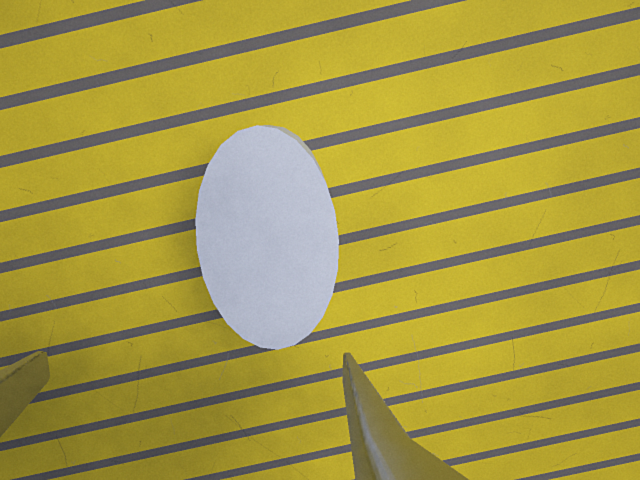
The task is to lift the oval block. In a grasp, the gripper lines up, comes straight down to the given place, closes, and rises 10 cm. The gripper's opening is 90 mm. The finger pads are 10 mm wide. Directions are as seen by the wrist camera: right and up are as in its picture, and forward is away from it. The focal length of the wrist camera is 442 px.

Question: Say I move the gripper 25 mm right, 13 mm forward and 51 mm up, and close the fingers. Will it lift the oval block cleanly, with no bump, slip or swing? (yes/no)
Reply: yes

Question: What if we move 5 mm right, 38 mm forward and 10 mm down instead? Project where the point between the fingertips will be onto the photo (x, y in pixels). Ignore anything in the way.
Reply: (237, 363)

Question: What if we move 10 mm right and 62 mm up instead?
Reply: (228, 165)

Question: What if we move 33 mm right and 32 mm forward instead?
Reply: (307, 341)

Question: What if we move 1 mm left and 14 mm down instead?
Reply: (195, 409)
